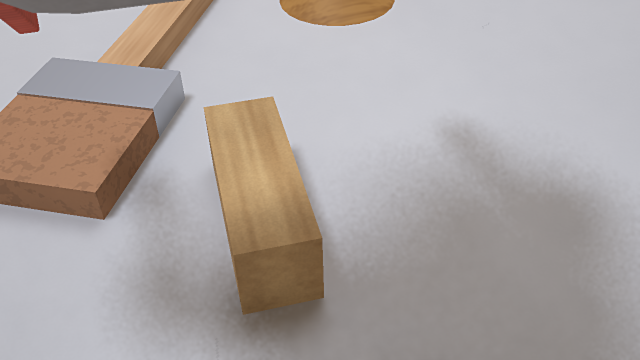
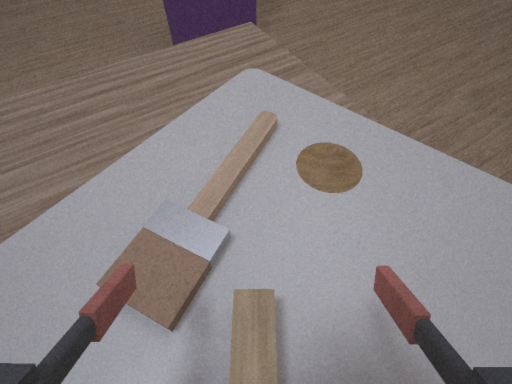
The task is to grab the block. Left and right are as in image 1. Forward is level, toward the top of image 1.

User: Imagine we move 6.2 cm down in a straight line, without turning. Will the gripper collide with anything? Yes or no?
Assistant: Yes
